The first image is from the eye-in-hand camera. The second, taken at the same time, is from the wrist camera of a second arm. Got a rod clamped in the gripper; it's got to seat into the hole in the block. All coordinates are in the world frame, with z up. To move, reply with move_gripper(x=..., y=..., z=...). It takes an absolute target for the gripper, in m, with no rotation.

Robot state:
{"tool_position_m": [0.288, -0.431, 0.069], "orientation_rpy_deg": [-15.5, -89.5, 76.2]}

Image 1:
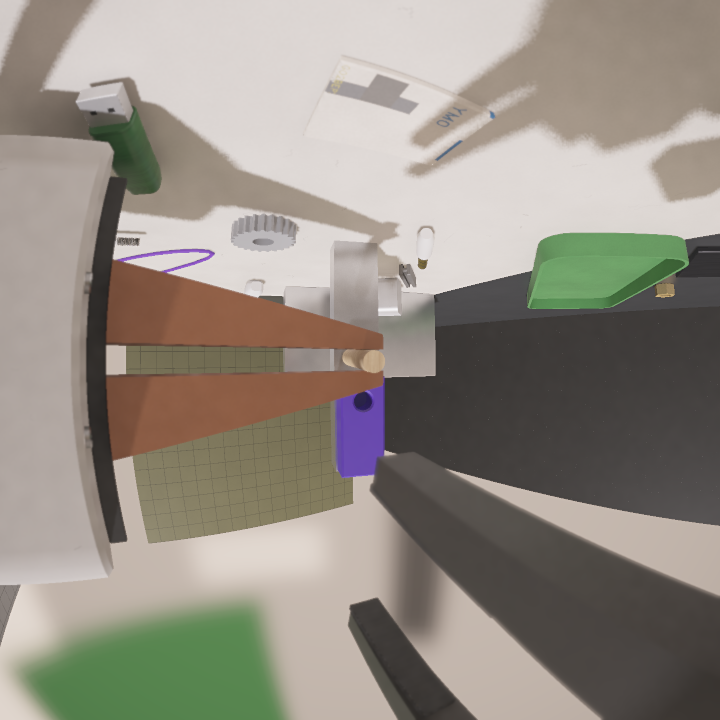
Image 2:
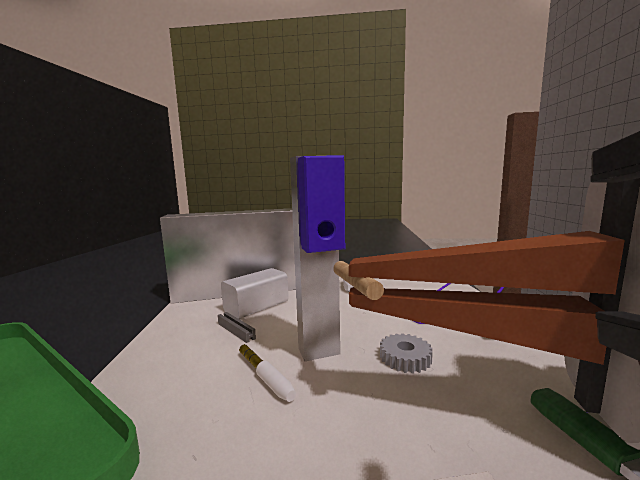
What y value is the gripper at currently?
-0.431 m
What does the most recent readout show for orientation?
[-15.5, -89.5, 76.2]
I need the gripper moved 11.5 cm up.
move_gripper(x=0.288, y=-0.431, z=0.184)
